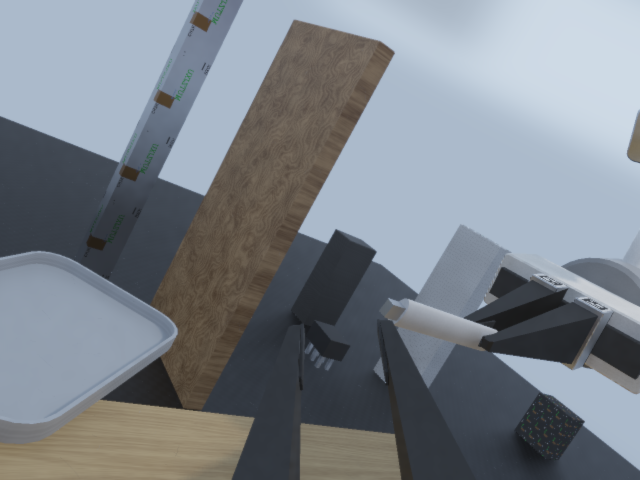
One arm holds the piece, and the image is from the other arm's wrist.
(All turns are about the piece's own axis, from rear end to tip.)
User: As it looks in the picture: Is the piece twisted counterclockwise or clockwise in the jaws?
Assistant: clockwise
